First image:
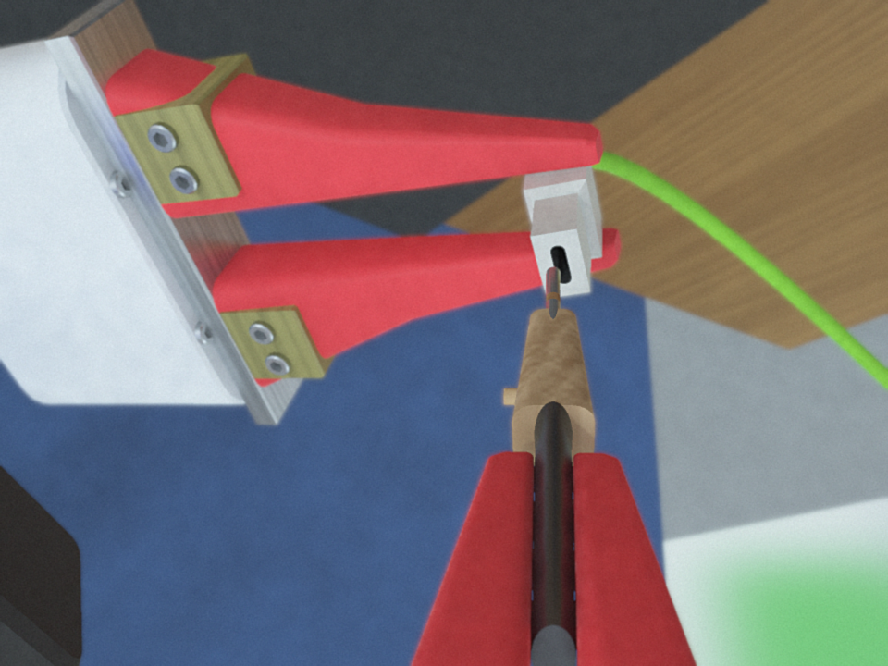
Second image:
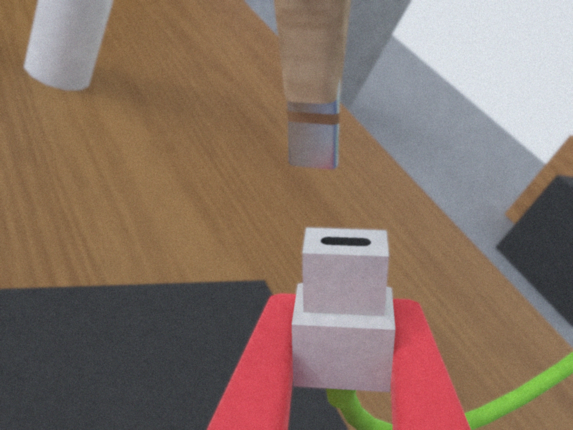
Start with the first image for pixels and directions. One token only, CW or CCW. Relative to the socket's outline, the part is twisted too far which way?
CW

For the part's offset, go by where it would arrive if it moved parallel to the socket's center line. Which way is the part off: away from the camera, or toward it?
toward

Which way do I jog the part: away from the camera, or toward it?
away

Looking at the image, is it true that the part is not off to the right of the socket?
Yes

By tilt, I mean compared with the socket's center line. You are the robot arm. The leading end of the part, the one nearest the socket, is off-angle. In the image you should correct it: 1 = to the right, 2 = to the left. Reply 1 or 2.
1

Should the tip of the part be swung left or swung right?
It should be swung right.
